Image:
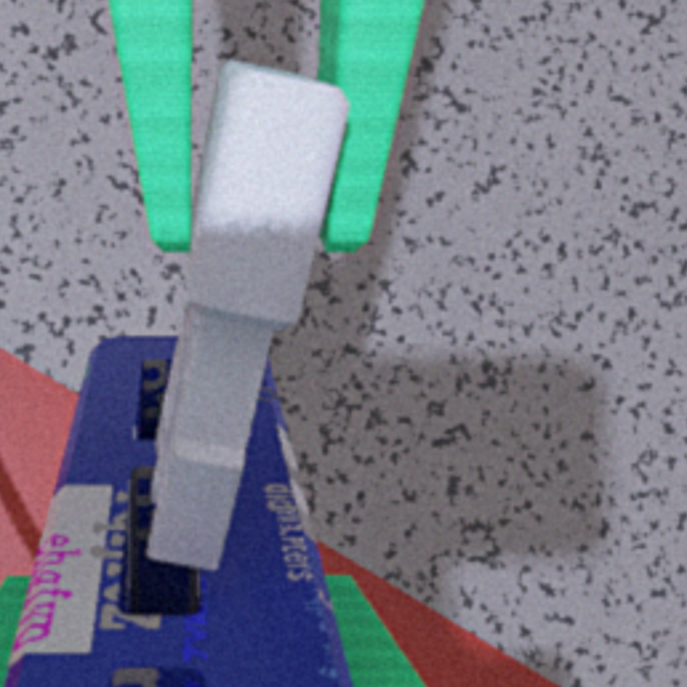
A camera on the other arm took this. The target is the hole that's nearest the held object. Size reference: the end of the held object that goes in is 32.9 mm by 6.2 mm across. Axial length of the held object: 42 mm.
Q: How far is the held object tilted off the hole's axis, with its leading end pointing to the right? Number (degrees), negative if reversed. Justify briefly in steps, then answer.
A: Leading end at (182, 499)
30 mm back along its center line: (249, 200)
If it were straight, that would be at (183, 194)
The difference has a component of 66.2 px to the right
At about 10.98 px/mm, that's 66.2 / 10.98 = 6.0 mm
Its rear end leans asin(6.0 / 30) = 12° that way, so its leading end points to the left
So: -12

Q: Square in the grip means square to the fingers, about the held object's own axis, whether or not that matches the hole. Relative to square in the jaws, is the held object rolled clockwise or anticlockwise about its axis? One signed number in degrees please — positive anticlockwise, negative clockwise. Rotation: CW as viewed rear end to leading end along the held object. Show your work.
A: Across its leading end, its midline runs from (152, 493) to (213, 505)
Square in the fingers, that would run from (152, 493) to (213, 505)
So it's rolled about 0°
So: 0

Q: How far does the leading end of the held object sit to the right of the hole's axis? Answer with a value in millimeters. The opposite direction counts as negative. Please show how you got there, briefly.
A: Leading end at (182, 499), hole at (161, 530)
Gap along the axis ≈ 2.2 mm
Pushed straight in, it lands at (182, 519)
Its miss has a component of 21.0 px to the right
Scale that way ≈ 10.2 px/mm
Offset = 21.0 / 10.2 = 2.1 mm
So: +2.1

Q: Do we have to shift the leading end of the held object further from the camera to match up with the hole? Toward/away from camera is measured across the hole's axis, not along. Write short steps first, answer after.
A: Leading end at (182, 499), hole at (161, 530)
Gap along the axis ≈ 2.2 mm
Pushed straight in, it lands at (182, 519)
Its miss has a component of 11.0 px further from the camera
Scale that way ≈ 4.24 px/mm
Offset = 11.0 / 4.24 = 2.6 mm
So: no
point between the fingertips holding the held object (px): (254, 236)
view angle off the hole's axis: 65 degrees
